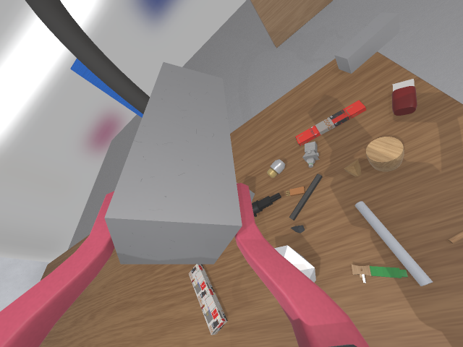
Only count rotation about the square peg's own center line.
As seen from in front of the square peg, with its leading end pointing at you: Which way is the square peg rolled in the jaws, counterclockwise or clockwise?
Counterclockwise
